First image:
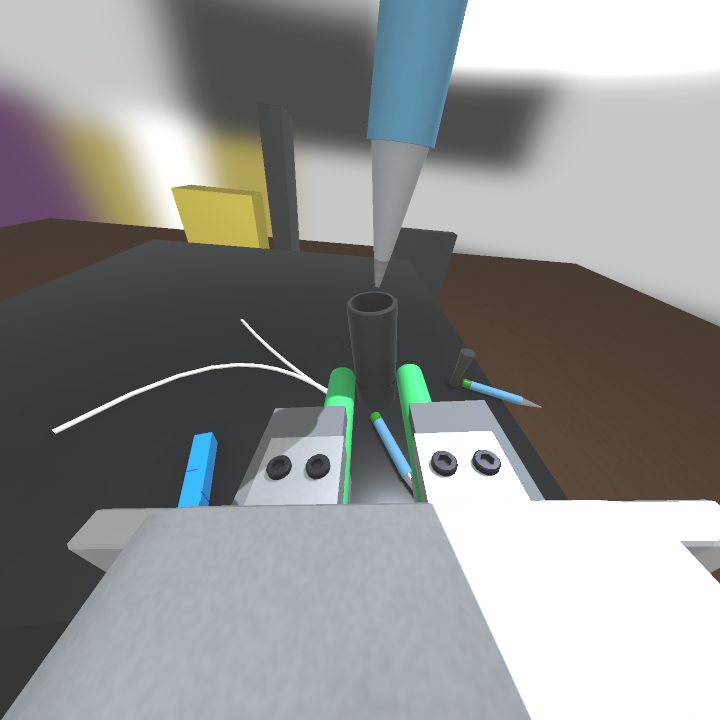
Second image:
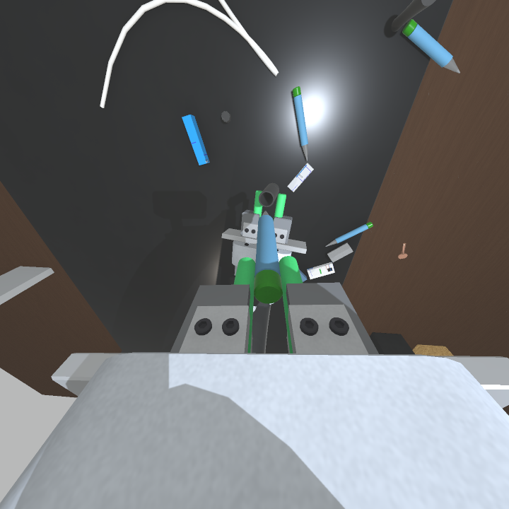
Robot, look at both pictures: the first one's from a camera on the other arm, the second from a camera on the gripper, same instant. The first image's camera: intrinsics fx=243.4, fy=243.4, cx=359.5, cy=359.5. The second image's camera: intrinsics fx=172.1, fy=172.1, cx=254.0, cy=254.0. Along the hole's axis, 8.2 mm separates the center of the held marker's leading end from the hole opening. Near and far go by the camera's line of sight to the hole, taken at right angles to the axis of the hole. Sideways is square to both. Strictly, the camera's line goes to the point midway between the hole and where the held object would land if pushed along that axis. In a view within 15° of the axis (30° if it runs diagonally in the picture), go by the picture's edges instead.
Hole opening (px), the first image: (371, 301)
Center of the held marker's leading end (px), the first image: (377, 286)
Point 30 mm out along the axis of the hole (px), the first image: (365, 173)
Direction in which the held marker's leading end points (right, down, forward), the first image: [-0.11, 0.77, 0.63]
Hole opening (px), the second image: (266, 199)
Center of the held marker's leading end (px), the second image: (265, 211)
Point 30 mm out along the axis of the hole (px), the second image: (259, 209)
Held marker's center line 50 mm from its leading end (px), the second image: (266, 235)
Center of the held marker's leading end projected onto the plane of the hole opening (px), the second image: (266, 208)
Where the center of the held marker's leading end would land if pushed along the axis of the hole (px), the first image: (378, 315)

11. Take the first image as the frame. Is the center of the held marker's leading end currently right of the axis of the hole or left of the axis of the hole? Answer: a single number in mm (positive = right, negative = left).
1.6

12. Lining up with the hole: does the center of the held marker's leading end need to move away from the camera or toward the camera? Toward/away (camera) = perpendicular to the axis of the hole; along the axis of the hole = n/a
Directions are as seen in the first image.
Away

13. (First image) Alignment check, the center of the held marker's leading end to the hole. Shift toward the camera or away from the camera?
Away
